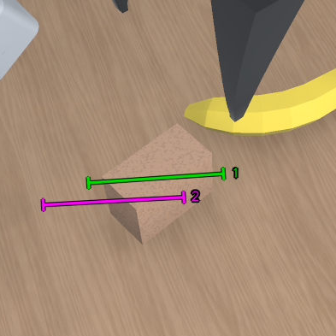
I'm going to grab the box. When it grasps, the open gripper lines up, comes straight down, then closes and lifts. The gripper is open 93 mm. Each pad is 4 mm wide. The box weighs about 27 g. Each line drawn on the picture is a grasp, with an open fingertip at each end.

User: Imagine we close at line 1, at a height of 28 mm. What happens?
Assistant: It's held firmly, and lifts cleanly.
